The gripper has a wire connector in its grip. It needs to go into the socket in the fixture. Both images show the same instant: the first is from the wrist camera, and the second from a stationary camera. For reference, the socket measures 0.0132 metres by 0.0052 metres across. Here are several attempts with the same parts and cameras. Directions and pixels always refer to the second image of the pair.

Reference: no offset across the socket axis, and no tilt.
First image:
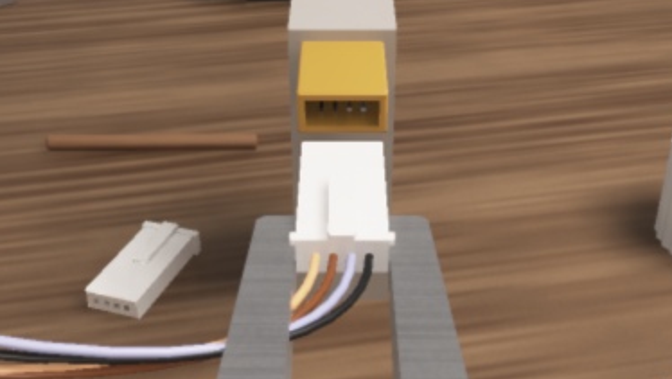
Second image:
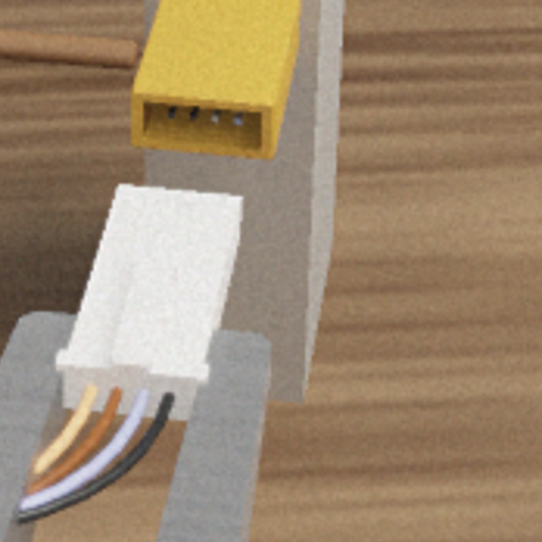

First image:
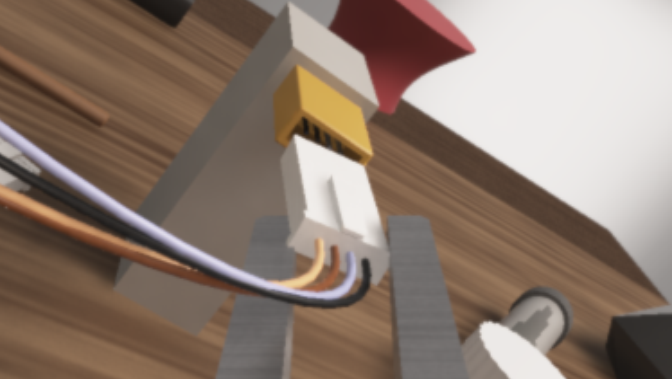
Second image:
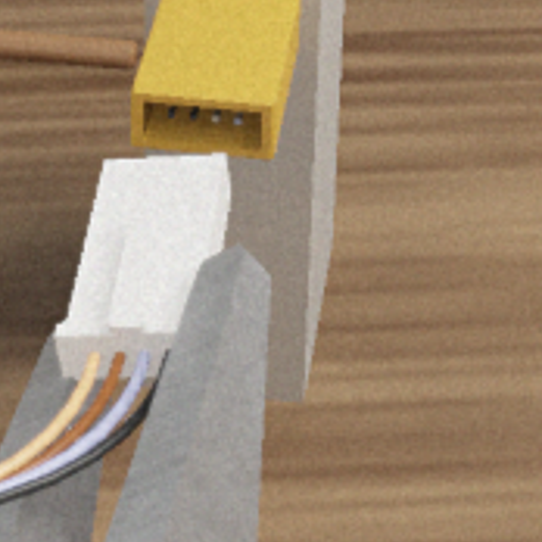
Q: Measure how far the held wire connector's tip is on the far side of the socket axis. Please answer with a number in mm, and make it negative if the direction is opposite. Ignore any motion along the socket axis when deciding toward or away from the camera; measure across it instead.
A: -0.5
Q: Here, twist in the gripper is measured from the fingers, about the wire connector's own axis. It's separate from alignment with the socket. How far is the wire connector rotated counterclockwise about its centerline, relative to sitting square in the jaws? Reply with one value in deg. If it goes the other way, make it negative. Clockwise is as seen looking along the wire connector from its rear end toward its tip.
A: -29
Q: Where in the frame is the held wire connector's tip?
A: x=168, y=174
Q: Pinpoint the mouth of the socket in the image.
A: x=202, y=126
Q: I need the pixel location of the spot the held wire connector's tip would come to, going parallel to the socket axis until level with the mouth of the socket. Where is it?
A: x=184, y=117

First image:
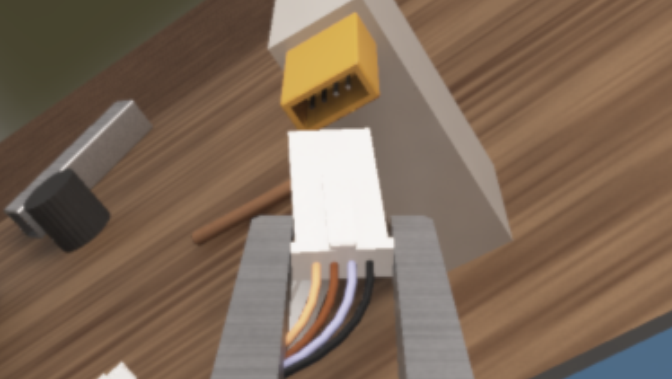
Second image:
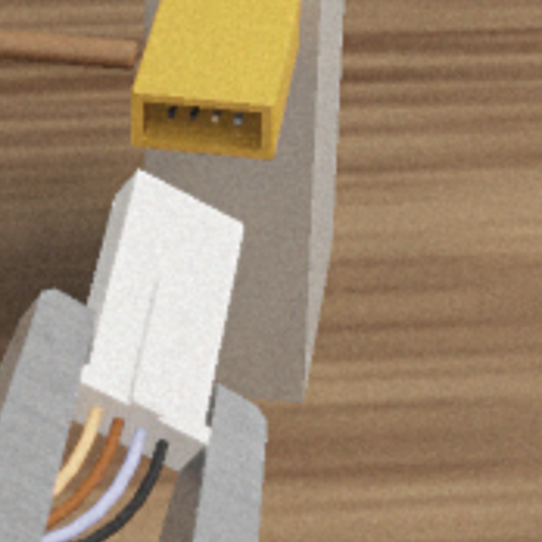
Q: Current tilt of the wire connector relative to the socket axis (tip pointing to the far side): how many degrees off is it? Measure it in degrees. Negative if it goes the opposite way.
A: -9
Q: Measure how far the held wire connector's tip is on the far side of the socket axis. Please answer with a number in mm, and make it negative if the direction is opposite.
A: 0.0
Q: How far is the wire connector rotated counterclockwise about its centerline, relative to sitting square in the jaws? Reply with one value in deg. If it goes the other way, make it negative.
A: 0
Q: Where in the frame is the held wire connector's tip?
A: x=180, y=208
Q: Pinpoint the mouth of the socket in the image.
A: x=202, y=126
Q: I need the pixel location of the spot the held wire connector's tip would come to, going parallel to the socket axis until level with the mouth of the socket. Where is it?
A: x=202, y=126

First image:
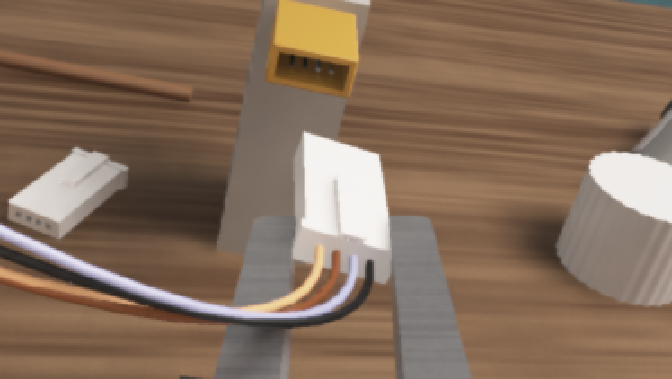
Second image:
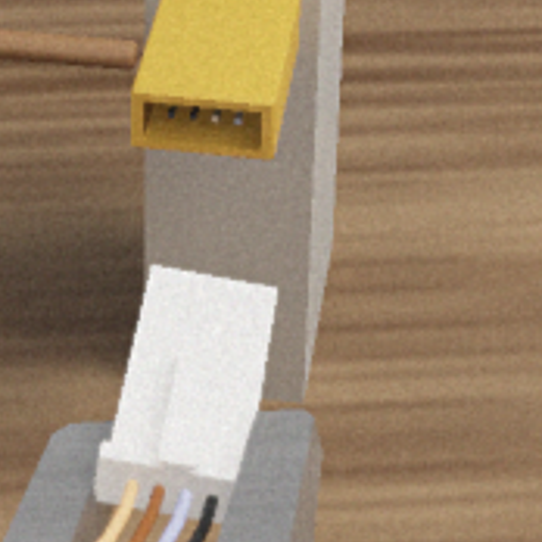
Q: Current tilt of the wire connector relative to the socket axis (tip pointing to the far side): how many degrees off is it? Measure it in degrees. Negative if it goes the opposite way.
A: 1
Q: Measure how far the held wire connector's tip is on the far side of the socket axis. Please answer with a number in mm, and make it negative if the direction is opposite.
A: 1.7
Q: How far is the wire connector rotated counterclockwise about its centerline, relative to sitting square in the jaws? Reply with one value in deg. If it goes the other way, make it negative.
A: -20
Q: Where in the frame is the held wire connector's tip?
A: x=211, y=294
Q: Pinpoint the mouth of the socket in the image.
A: x=202, y=126
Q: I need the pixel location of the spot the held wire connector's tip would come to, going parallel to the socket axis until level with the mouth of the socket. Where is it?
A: x=246, y=149
